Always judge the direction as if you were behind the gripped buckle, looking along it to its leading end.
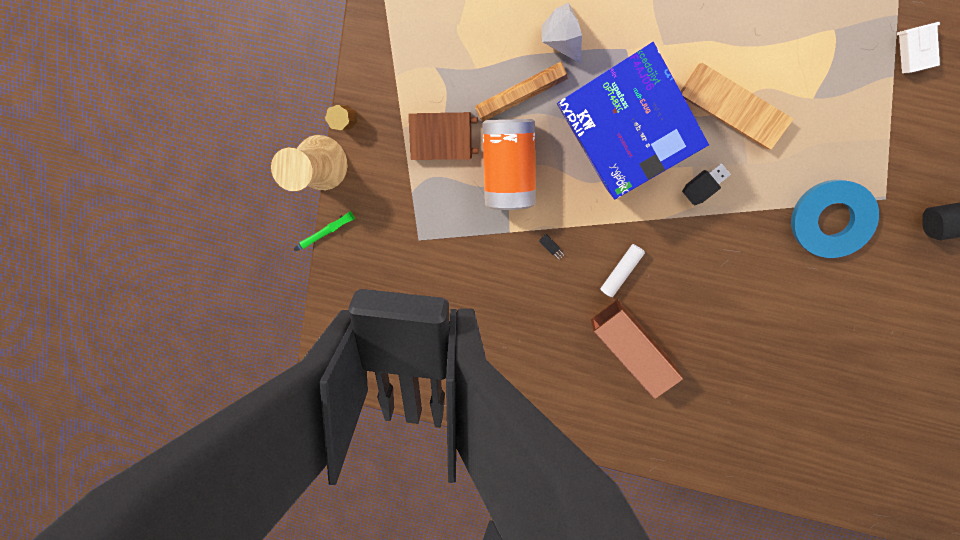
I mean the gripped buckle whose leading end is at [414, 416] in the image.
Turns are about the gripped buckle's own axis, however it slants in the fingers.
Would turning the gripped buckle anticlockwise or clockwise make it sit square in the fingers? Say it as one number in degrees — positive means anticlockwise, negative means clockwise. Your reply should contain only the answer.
+9

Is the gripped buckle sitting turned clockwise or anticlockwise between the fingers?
Clockwise
